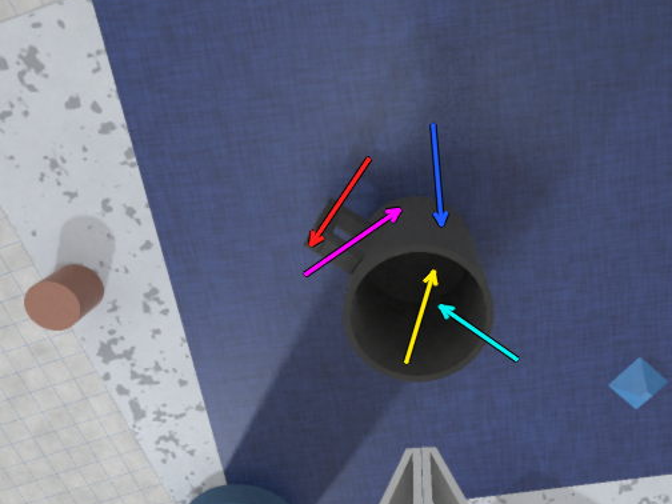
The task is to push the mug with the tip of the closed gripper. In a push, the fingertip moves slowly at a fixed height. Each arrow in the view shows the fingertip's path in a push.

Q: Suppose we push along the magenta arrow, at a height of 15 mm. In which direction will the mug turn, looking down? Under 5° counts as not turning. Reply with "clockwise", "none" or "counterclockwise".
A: clockwise
